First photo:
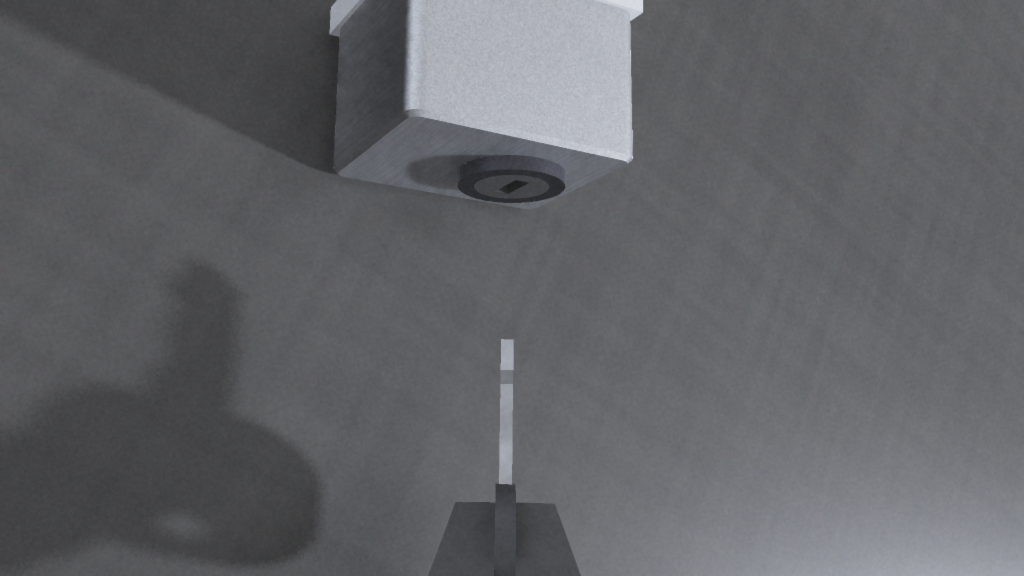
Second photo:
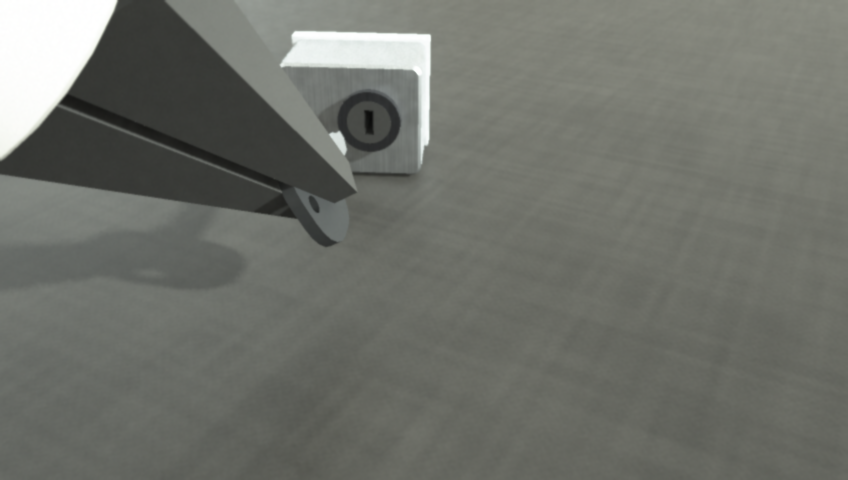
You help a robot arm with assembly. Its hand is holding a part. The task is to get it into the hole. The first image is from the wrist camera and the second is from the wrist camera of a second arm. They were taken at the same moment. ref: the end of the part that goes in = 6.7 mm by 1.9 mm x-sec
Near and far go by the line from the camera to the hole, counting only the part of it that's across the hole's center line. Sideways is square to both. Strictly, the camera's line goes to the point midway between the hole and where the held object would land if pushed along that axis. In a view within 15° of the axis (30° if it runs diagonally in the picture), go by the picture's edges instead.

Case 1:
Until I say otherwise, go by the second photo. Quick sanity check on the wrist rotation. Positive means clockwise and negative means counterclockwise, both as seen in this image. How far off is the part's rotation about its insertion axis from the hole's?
-29°
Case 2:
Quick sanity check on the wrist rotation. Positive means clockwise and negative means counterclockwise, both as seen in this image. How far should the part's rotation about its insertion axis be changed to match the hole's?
29°
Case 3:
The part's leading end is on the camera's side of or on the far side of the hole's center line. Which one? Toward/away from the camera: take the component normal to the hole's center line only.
Camera's side
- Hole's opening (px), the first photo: x=511, y=187
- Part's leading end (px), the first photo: x=507, y=340
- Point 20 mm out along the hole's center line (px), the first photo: x=510, y=303
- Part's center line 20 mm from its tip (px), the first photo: x=505, y=471
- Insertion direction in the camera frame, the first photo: [0.01, -0.98, 0.21]
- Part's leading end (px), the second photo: x=338, y=135
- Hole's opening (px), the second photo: x=368, y=122
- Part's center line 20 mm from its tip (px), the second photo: x=324, y=168
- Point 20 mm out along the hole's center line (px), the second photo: x=360, y=149
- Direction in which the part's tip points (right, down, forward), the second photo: [0.06, -0.49, 0.87]
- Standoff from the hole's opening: 27 mm
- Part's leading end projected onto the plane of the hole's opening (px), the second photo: x=353, y=99
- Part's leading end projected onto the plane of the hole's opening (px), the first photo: x=508, y=171
